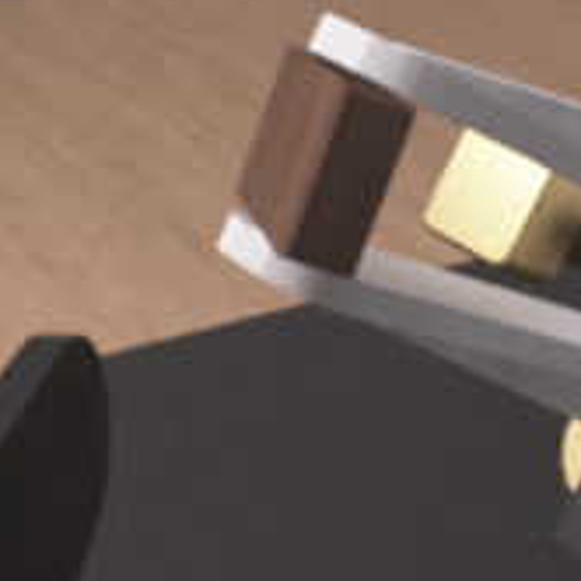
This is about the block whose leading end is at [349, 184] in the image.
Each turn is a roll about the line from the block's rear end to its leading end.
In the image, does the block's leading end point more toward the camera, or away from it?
toward

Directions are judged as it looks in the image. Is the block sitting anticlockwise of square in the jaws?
yes
